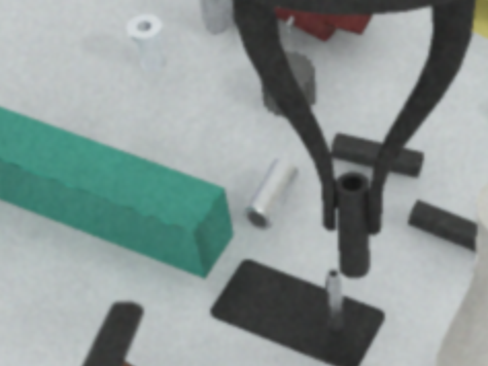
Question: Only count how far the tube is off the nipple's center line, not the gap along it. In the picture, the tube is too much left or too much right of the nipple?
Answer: Too much right
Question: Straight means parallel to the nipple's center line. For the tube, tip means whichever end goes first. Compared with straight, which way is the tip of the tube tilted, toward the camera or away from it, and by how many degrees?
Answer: Toward the camera, 6°
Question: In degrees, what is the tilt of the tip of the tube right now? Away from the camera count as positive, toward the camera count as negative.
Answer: -6°
